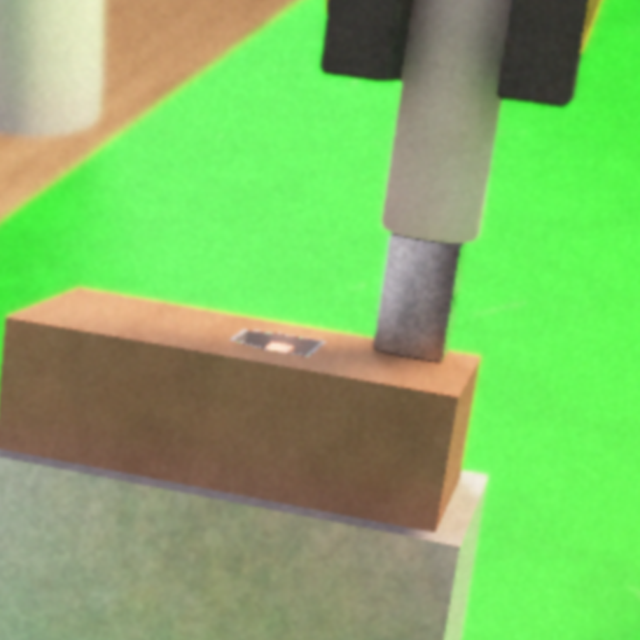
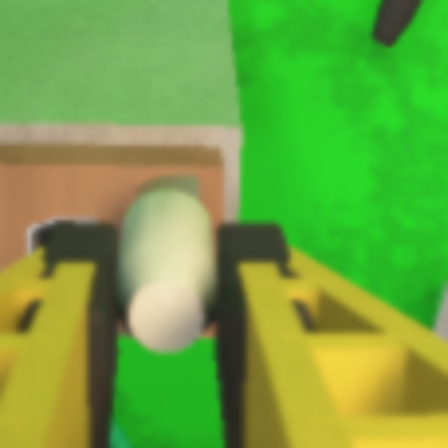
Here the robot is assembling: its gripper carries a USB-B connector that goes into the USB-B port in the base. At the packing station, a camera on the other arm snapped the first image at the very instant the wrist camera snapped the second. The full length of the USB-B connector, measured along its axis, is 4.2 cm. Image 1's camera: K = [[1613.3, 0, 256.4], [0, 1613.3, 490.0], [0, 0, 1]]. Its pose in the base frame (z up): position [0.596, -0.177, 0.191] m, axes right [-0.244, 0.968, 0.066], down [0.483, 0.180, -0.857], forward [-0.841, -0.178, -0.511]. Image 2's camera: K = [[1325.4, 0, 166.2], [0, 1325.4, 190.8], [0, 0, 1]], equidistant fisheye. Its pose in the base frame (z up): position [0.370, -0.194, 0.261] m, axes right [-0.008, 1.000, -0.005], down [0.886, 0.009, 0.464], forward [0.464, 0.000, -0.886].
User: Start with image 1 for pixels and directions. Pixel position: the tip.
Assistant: (410, 351)
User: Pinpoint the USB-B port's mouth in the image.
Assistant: (277, 341)
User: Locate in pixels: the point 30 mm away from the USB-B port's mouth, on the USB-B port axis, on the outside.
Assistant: (318, 33)
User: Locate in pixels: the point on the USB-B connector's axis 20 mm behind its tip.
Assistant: (441, 153)
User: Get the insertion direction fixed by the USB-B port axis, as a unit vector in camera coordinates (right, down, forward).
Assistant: [-0.13, 0.95, 0.28]
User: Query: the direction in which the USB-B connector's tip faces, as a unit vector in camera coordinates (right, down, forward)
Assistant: [-0.13, 0.95, 0.28]
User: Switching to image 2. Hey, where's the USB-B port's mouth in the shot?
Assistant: (62, 253)
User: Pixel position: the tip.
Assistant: (167, 207)
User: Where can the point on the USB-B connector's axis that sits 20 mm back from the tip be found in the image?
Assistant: (166, 252)
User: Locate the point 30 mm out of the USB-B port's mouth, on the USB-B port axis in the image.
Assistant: (39, 334)
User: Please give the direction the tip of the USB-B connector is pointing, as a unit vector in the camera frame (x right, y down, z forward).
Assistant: [0.00, -0.23, 0.97]
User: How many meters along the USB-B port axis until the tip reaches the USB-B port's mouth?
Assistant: 0.0002 m
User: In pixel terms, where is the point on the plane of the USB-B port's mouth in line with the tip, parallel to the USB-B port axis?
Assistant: (167, 207)
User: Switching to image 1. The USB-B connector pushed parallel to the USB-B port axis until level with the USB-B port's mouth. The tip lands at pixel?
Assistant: (410, 352)
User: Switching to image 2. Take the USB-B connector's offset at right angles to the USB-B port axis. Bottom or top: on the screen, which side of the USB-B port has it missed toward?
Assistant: top
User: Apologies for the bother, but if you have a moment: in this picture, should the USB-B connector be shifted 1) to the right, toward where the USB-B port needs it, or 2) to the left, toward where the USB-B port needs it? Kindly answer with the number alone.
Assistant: 2
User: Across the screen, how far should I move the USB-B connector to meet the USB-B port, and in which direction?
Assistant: 12.8 mm to the left
